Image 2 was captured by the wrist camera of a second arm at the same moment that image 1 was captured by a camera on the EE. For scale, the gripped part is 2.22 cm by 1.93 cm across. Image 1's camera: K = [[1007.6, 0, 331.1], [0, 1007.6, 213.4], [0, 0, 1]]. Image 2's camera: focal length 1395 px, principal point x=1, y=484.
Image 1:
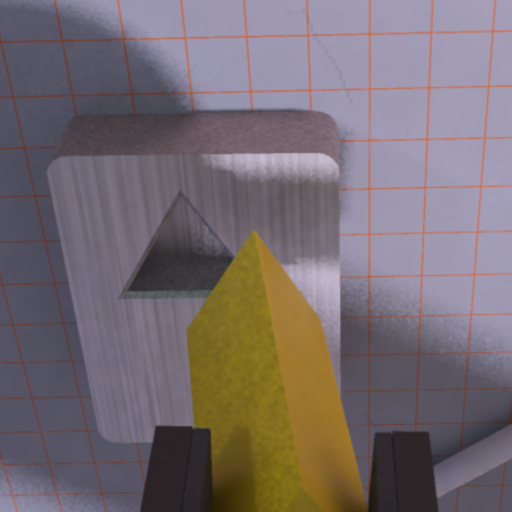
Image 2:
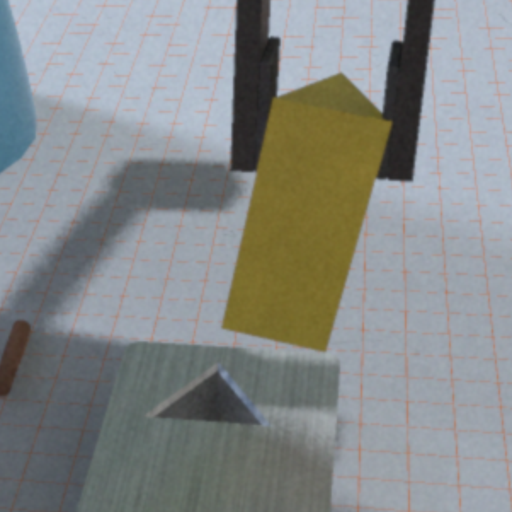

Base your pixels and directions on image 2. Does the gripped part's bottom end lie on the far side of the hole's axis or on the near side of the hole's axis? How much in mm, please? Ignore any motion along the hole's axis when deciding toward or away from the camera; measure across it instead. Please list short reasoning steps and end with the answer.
Image 2: leading end at x=276, y=325, hole at x=210, y=400
Image 1: leading end at x=254, y=294, hole at x=188, y=263
Let g be the gap along the axis, d the offset away from image 2's camera, and s the offset to the right in image 2
s ≈ 13.3 mm
In image 2 it looks 16.3 mm out along the axis: 0.83 g + 0.56 d - 0.01 s = 16.3
In image 1 it looks 3.1 mm out along the axis: 0.61 g - 0.76 d - 0.23 s = 3.1
Solving: g = 16.4 mm, d = 5.1 mm
Answer: far side, 5.1 mm
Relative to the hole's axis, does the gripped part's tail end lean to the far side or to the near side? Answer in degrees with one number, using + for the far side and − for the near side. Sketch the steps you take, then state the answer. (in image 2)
If it were straight, the gripped part would be seen about 59° from end-on
It's seen about 59° from end-on
Its tail end leans 59 - 59 = 0°
Answer: 0
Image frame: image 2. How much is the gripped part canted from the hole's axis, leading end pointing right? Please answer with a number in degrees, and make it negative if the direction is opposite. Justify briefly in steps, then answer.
Leading end at x=276, y=325
50 mm back along its center line: x=333, y=103
If it were straight, that would be at x=291, y=98
The difference has a component of 43.0 px right
At about 5.36 px/mm, that's 43.0 / 5.36 = 8.0 mm
Its tail end leans asin(8.0 / 50) = 9° that way, so its leading end points left
Answer: -9
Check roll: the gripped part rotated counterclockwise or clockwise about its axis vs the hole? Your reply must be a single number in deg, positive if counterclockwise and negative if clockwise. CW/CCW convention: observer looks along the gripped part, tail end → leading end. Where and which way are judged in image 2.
-3
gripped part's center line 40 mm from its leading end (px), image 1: x=287, y=487
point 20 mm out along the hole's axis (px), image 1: x=174, y=338
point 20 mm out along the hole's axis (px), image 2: x=213, y=321
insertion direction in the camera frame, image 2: [0.06, 0.80, 0.60]
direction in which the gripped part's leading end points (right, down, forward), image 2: [-0.09, 0.77, 0.63]
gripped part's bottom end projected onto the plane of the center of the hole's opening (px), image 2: x=272, y=389
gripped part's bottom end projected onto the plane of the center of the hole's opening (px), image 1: x=259, y=235
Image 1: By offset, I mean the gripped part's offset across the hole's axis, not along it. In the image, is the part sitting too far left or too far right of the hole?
Right
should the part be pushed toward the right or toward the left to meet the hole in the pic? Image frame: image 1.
toward the left
